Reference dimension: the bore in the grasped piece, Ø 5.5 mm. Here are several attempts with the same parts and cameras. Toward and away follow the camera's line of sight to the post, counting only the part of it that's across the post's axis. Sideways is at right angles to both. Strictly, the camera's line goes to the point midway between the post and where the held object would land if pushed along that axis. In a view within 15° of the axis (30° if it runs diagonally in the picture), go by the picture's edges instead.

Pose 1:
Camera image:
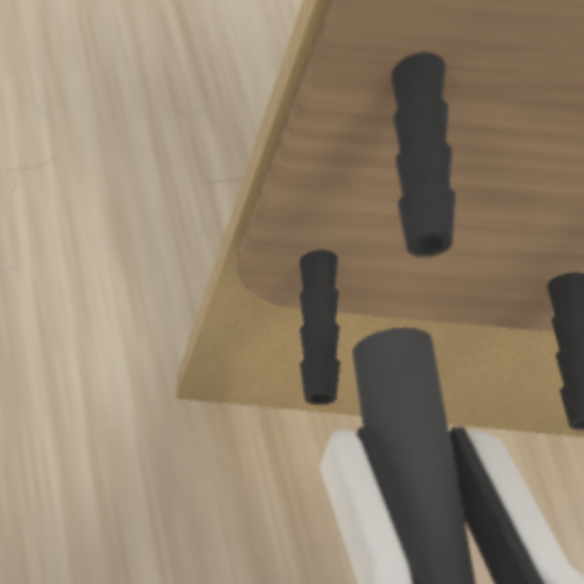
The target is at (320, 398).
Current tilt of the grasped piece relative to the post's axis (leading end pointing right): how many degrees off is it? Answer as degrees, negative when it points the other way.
-5.5

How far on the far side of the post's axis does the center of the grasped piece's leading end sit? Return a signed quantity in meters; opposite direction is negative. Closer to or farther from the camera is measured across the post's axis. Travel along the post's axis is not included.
-0.0172

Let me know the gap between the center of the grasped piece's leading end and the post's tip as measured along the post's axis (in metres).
0.0021 m

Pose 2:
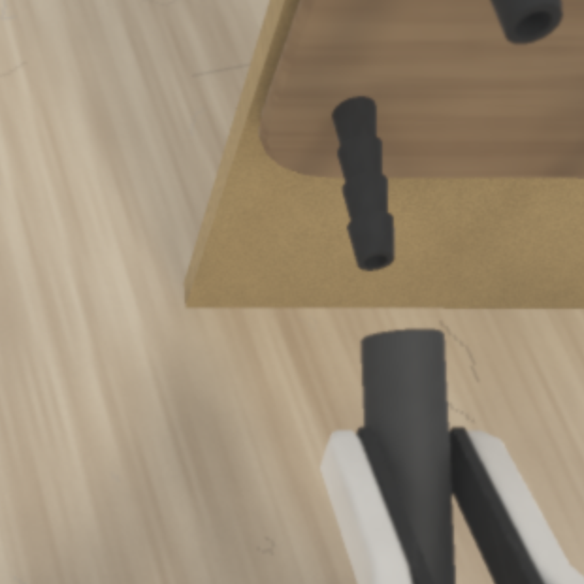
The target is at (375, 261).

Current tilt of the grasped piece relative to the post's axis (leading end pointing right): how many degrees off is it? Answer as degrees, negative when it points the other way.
5.4

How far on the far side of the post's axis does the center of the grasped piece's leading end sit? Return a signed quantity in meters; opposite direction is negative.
-0.0043

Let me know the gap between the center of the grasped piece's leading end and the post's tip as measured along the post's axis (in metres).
0.0118 m

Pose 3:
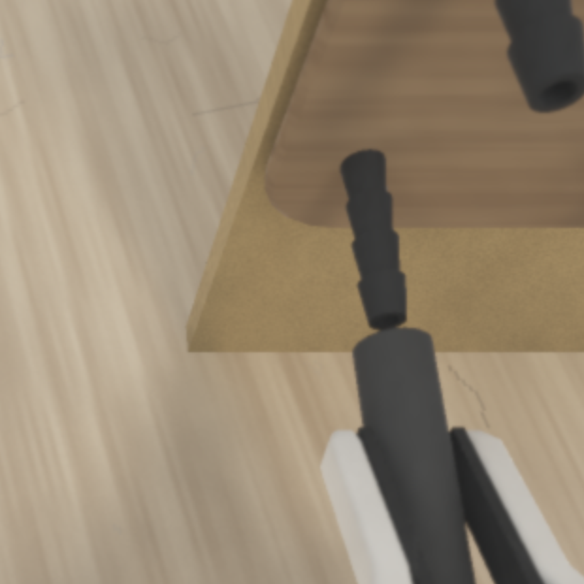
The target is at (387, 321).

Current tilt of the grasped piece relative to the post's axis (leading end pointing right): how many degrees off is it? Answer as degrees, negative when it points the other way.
0.0

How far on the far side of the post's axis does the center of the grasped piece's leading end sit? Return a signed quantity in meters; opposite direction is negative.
0.0000

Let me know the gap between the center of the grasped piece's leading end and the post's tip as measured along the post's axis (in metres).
0.0028 m

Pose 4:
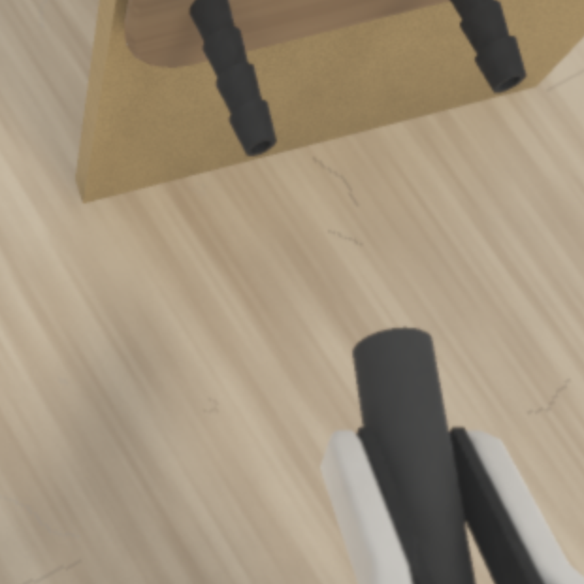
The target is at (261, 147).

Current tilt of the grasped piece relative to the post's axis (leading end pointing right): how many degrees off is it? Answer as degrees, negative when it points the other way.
10.3

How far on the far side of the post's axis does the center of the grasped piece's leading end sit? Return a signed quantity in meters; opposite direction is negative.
-0.0078

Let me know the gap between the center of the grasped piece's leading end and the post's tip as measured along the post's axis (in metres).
0.0307 m

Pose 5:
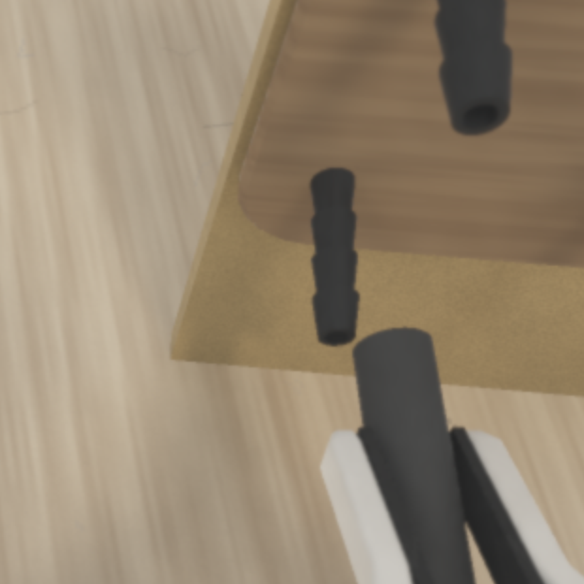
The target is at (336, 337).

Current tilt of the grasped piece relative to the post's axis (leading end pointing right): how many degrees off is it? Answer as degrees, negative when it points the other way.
-5.2

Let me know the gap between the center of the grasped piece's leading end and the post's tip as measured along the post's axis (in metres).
0.0010 m

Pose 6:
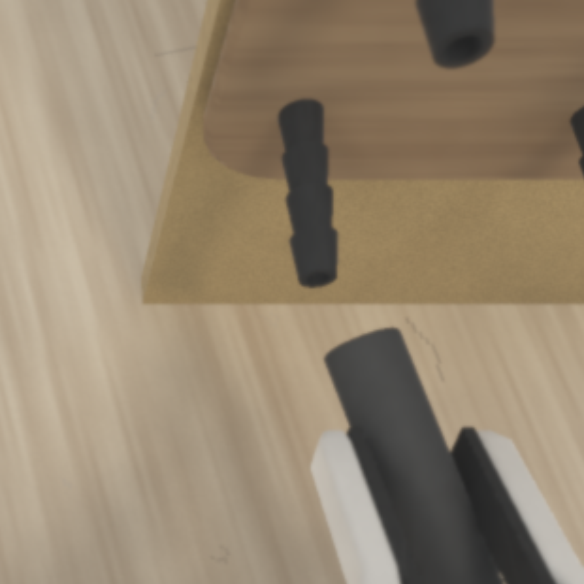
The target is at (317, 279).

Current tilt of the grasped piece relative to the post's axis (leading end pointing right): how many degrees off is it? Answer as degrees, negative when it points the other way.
-14.0

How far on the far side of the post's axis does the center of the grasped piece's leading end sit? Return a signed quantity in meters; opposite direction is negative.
0.0023

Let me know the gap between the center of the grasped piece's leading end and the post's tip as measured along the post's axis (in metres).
0.0071 m

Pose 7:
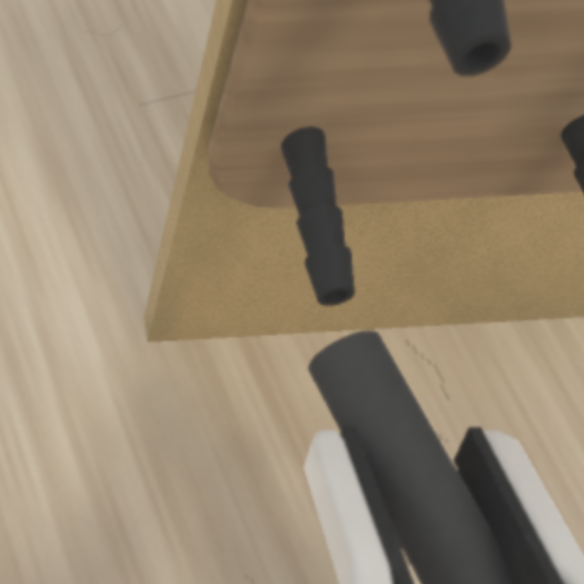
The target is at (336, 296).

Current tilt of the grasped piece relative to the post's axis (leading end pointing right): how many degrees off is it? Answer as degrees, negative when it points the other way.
-14.9

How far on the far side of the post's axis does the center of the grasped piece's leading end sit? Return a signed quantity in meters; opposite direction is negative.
0.0010

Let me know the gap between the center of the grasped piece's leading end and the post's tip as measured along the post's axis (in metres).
0.0061 m

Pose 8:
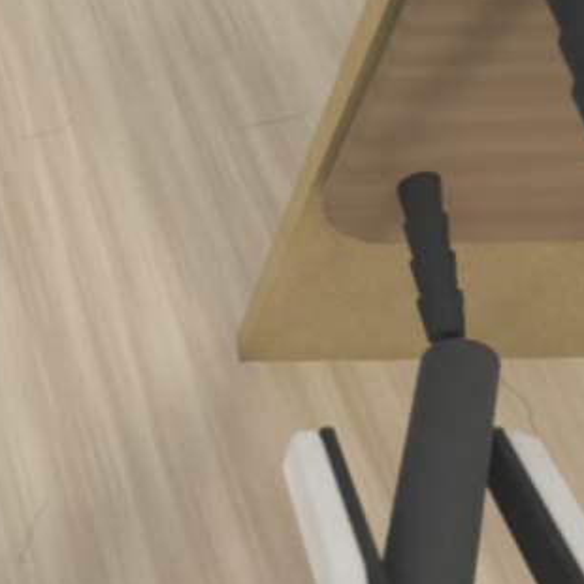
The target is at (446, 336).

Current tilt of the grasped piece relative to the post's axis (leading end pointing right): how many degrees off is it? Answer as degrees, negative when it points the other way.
12.4

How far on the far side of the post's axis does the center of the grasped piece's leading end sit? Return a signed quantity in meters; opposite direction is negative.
-0.0017

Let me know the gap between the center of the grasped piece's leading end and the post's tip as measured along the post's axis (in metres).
0.0044 m
